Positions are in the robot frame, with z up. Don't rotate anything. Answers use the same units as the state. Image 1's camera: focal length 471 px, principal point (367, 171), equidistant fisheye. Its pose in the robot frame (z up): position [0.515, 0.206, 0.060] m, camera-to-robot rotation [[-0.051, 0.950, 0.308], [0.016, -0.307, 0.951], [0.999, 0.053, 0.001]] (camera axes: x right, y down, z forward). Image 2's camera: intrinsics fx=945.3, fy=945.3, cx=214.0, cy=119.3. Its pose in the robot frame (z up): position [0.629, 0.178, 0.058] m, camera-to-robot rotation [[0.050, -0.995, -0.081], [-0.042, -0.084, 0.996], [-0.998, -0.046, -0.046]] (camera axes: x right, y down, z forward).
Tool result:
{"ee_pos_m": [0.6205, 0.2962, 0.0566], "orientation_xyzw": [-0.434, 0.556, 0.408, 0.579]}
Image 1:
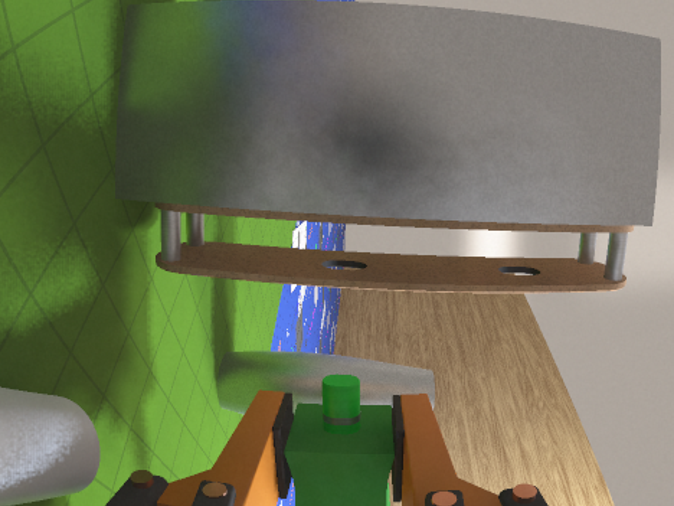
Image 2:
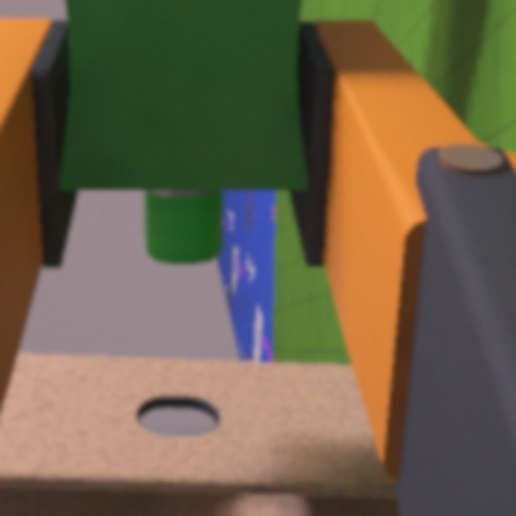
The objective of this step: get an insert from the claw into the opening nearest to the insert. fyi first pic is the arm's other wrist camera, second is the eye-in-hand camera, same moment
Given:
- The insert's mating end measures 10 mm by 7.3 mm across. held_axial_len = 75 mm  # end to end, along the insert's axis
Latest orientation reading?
[-0.434, 0.556, 0.408, 0.579]
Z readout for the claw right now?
0.0566
